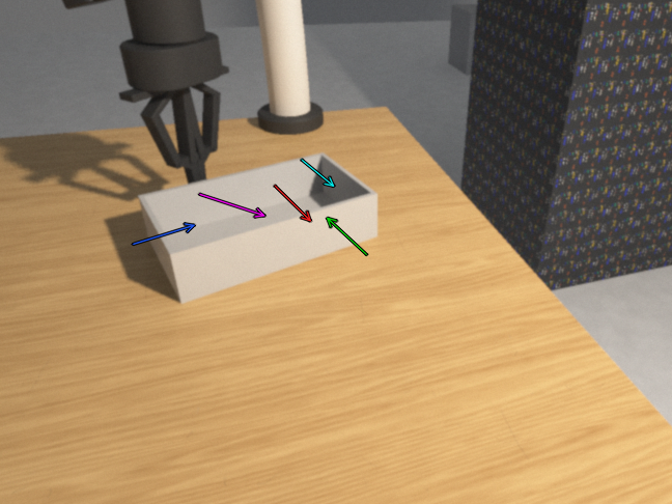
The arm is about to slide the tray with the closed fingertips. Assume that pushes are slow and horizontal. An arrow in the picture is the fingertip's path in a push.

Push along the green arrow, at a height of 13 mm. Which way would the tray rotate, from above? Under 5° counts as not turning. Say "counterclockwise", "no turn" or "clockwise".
counterclockwise
